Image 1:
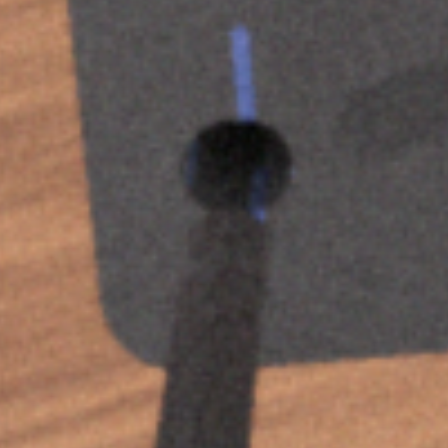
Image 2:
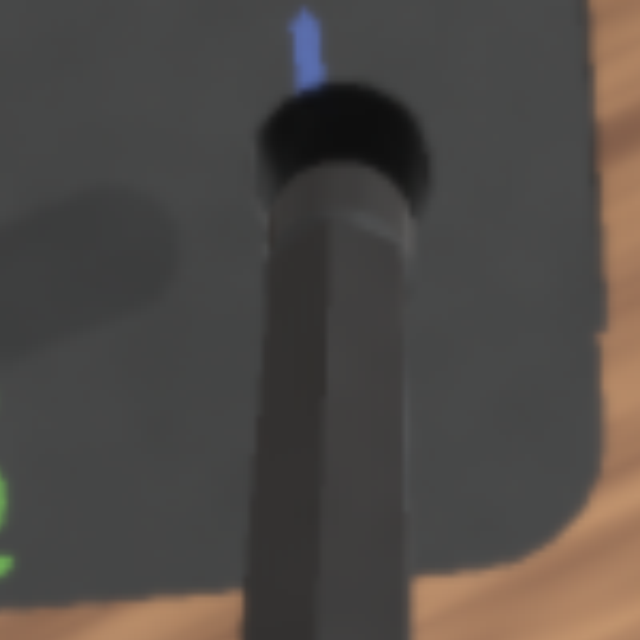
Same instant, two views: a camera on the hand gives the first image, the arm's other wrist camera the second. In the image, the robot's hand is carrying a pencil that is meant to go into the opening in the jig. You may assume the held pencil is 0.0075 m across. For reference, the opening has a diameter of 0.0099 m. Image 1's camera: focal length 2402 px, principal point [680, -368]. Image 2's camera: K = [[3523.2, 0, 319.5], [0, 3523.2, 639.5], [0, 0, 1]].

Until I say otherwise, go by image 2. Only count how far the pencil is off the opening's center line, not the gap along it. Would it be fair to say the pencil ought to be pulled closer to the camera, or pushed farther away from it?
pushed
